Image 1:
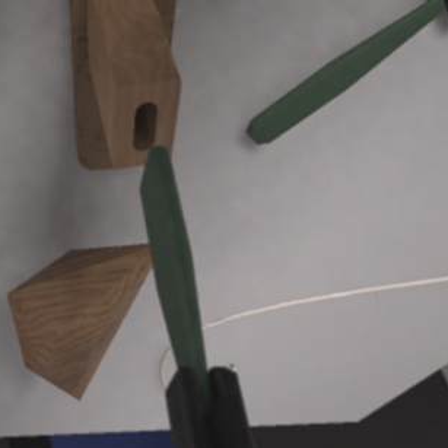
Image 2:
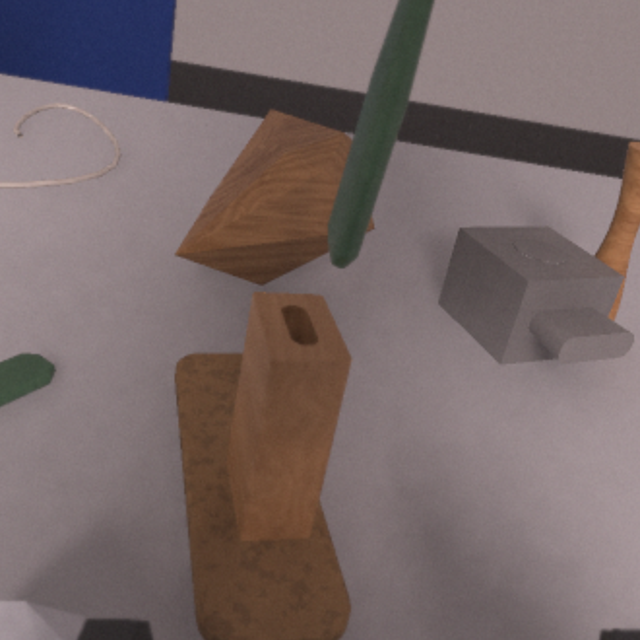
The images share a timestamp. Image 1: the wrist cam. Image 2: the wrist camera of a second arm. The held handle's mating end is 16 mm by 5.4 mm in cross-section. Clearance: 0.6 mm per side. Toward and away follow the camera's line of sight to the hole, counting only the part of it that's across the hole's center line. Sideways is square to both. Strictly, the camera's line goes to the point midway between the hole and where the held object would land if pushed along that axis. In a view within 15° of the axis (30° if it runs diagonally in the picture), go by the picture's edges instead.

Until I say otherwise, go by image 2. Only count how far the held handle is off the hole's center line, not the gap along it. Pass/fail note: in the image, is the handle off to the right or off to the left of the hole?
Off to the right
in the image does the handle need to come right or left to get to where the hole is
left
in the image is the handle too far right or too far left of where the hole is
too far right
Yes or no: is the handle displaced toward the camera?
Yes
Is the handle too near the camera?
Yes
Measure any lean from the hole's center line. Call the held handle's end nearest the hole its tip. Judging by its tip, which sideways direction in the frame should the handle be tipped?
Right
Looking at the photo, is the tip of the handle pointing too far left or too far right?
It's pointing too far left.
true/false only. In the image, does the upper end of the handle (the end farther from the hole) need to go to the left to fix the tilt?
true
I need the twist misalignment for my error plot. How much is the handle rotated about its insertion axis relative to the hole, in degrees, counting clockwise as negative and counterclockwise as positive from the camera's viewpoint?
-8°
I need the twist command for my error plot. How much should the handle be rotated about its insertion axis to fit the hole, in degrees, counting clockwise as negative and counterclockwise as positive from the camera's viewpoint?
8°
